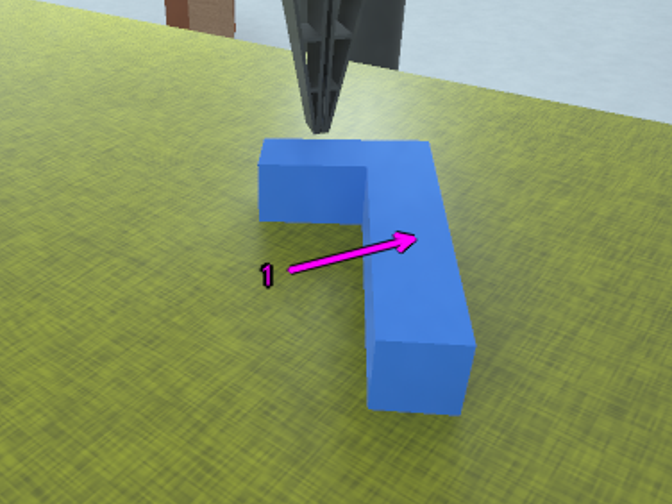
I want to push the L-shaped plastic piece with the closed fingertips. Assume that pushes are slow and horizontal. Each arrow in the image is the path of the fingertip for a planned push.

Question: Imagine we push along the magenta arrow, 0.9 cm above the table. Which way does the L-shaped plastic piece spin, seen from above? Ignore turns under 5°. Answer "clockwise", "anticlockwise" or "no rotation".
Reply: anticlockwise
